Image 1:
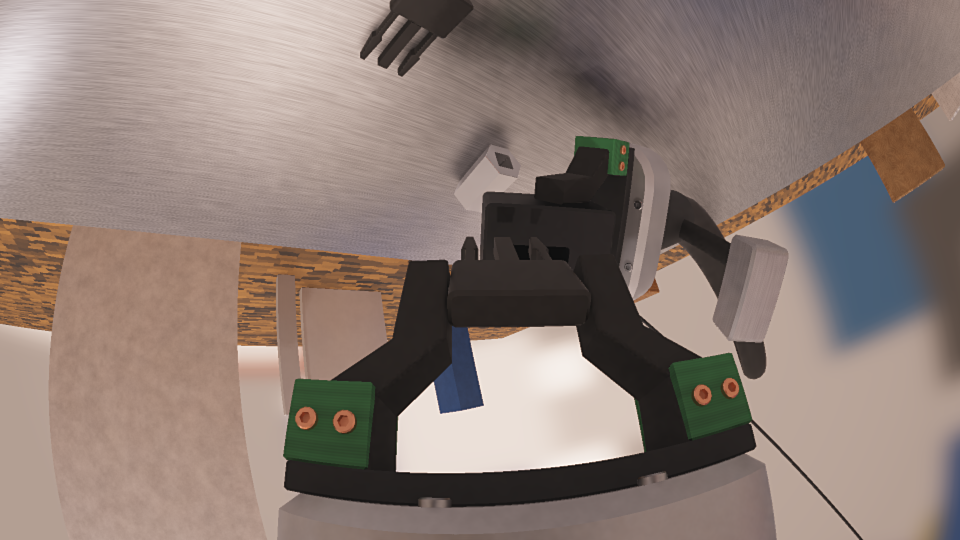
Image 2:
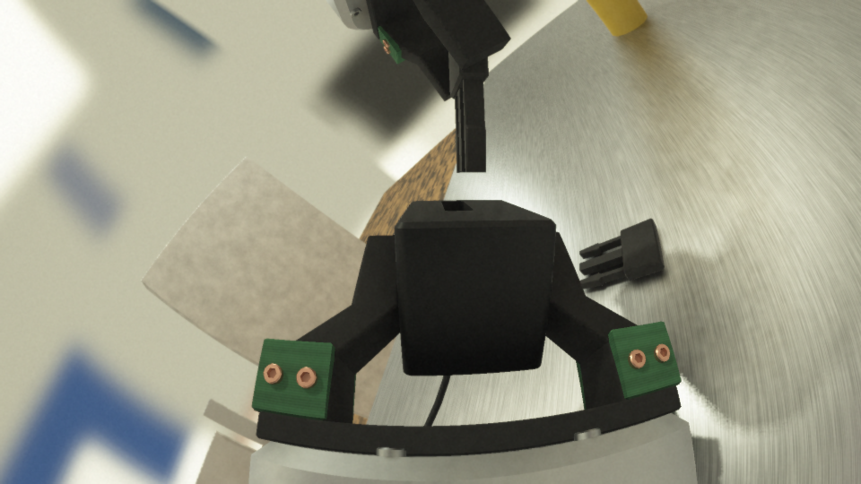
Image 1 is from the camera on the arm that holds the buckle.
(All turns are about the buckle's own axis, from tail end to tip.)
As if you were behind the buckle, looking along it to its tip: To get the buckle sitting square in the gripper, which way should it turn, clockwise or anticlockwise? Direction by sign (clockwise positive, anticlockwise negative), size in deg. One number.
-2.3
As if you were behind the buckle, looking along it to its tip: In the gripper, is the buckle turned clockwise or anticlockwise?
Clockwise
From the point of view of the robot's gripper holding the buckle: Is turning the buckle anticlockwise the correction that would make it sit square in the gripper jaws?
Yes
